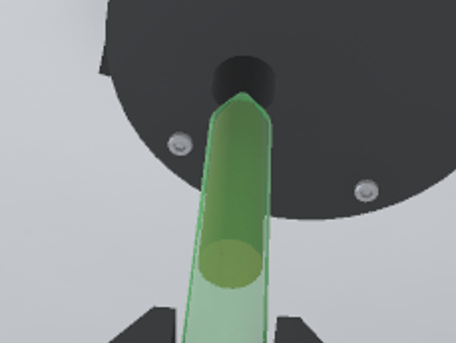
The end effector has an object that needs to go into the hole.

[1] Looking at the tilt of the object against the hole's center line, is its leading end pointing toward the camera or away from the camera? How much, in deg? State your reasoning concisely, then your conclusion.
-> If it were straight, the object would be seen about 30° from end-on
It's seen about 30° from end-on
Its rear end leans 30 - 30 = 0°
Answer: 0°
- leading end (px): (242, 98)
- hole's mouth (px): (244, 86)
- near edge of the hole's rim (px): (246, 55)
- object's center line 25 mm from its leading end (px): (237, 167)
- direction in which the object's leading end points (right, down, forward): [0.06, -0.62, 0.78]

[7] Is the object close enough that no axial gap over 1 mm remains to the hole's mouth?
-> no
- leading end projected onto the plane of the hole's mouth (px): (243, 84)
